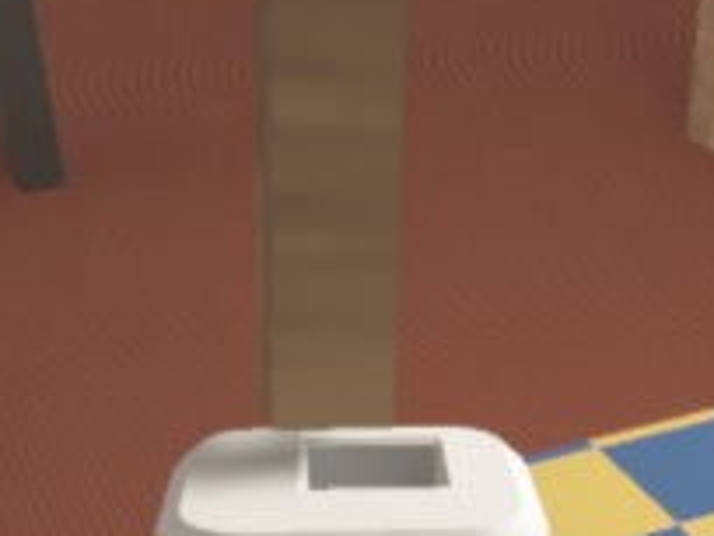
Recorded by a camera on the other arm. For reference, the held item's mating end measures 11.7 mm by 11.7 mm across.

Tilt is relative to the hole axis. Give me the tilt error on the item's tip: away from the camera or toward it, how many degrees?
Toward the camera, 5°
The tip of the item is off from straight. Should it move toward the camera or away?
away
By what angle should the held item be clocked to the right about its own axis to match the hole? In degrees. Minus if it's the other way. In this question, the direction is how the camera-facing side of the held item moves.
-12
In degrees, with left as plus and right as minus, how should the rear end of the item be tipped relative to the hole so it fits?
+2°
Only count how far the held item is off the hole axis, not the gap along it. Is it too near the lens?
No
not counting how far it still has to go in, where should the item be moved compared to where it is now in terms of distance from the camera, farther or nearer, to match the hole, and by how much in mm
nearer, 2.8 mm
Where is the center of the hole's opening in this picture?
(373, 461)
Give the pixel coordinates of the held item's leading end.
(322, 415)
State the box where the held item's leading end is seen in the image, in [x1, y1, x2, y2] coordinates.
[255, 400, 392, 431]
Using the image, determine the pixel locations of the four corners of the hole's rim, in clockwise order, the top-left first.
(307, 440), (434, 438), (444, 485), (305, 487)
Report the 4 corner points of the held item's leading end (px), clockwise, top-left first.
(255, 403), (365, 400), (392, 428), (273, 431)
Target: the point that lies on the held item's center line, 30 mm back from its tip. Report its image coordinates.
(326, 100)
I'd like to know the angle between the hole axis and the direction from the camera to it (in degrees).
69°
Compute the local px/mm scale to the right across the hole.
10.0
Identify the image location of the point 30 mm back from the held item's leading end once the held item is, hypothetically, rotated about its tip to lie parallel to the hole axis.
(313, 101)
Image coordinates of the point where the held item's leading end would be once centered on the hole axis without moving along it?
(372, 423)
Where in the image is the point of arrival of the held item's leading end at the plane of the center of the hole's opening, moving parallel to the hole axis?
(323, 452)
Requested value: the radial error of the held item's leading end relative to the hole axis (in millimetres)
5.7 mm
